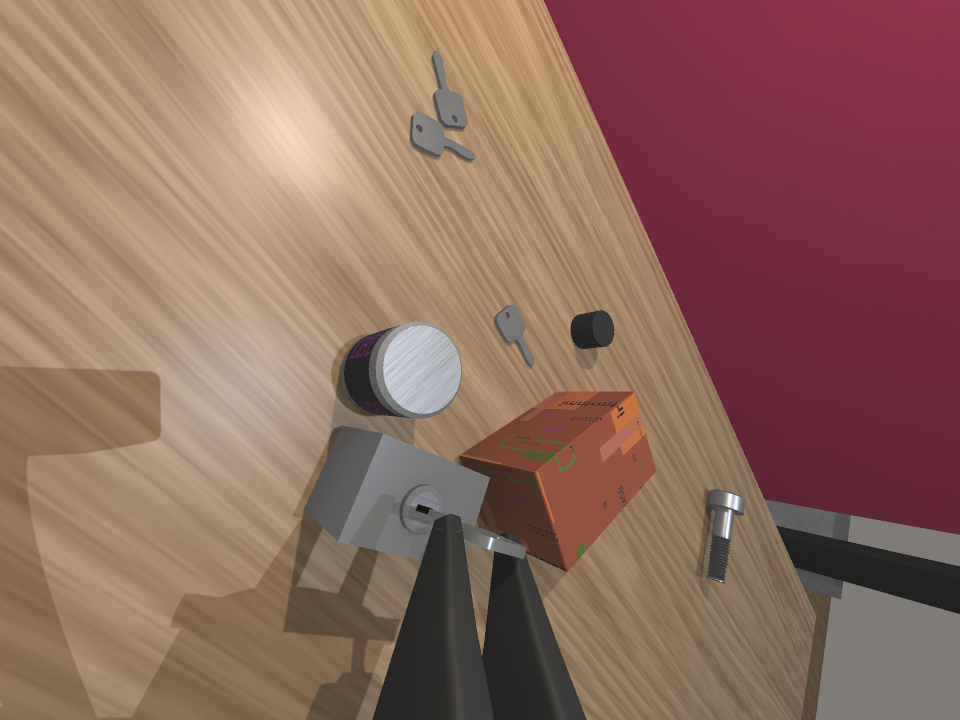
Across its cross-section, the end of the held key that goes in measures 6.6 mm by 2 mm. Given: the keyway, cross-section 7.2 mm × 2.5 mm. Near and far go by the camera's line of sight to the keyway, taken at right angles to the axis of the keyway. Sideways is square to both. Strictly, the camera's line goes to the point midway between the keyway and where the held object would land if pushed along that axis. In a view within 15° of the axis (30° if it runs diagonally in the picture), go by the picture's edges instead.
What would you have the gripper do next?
It's lined up and straight, so slide it straight in.
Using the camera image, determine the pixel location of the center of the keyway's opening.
(424, 509)
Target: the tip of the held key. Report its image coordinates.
(431, 512)
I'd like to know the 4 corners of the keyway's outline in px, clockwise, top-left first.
(417, 503), (433, 508), (431, 515), (415, 510)
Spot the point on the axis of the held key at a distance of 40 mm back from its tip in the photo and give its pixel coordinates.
(505, 547)
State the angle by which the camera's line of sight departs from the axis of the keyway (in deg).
33 deg
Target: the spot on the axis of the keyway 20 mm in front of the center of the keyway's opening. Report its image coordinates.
(454, 524)
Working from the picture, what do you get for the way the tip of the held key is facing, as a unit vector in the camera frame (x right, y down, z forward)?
[-0.61, 0.07, 0.79]
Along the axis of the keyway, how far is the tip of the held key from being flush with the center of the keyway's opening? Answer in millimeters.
5.0 mm
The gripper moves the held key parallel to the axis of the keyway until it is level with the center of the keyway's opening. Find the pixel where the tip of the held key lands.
(424, 509)
